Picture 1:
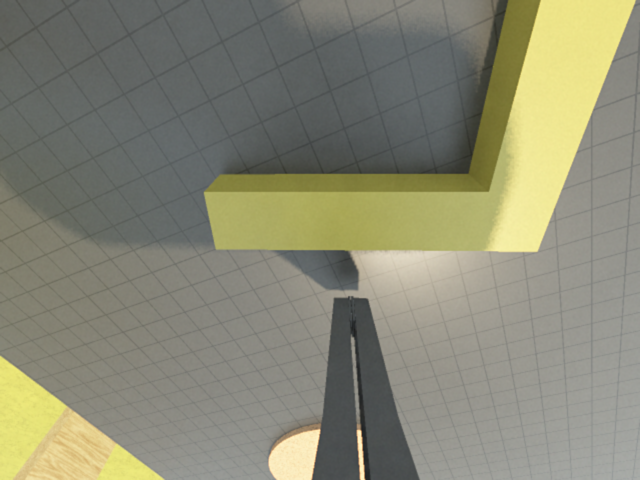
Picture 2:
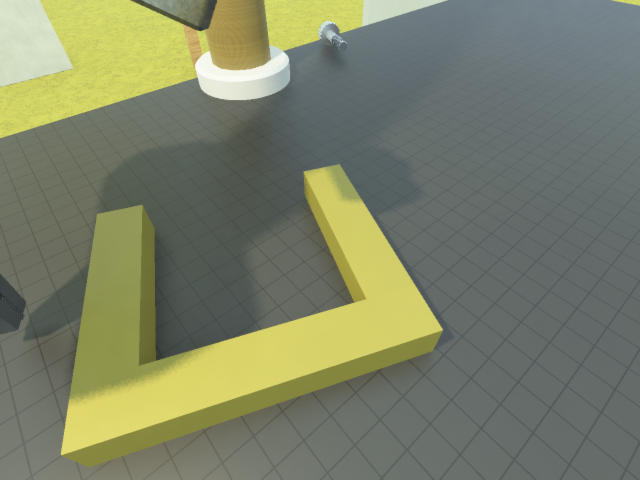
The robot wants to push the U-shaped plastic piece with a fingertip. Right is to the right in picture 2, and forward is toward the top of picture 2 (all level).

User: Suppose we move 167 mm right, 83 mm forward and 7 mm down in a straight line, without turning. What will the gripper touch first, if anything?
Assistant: The U-shaped plastic piece
